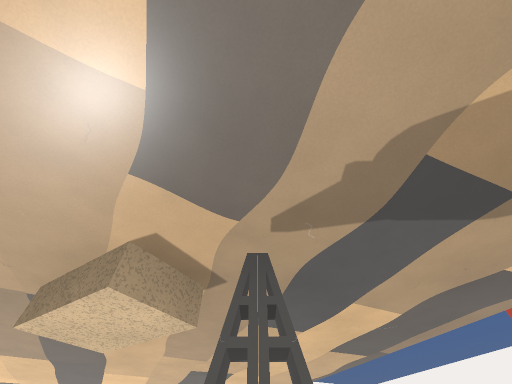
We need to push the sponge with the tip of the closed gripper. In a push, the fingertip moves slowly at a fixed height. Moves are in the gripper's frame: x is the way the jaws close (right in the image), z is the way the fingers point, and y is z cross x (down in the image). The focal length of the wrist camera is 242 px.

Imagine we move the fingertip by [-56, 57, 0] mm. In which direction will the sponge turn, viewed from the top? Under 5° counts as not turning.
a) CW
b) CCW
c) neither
a

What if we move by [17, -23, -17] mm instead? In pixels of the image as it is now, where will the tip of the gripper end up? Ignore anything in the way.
[304, 265]

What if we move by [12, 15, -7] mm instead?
[281, 288]

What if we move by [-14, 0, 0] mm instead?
[227, 259]

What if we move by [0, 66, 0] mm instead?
[258, 315]

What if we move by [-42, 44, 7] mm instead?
[190, 289]
